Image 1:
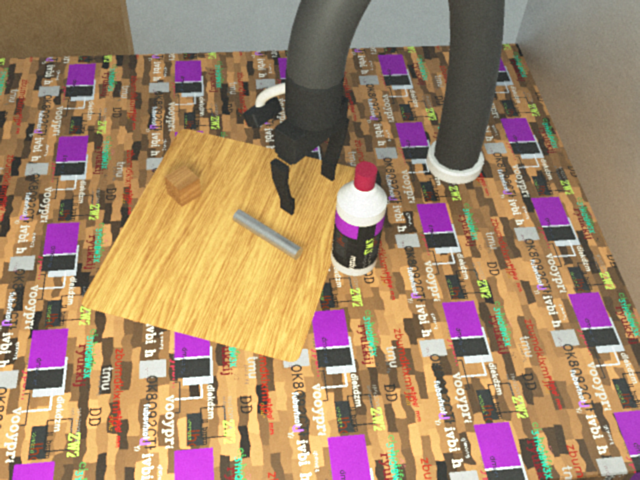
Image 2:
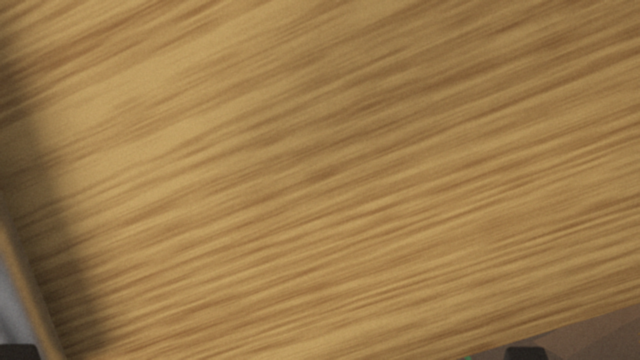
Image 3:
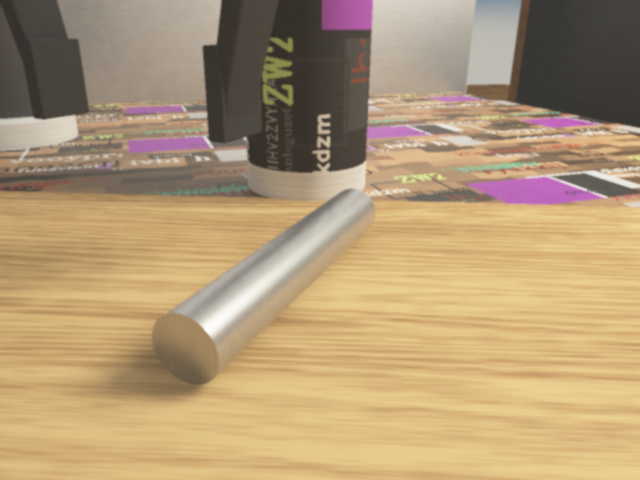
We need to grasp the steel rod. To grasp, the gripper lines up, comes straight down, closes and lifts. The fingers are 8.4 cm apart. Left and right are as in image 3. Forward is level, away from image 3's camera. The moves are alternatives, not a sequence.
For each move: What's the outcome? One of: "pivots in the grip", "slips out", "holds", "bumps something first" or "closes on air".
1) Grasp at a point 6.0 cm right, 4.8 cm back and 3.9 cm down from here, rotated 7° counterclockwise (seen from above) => holds
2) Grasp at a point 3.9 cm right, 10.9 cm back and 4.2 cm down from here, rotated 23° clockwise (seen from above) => slips out
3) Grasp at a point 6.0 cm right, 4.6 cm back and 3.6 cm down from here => holds
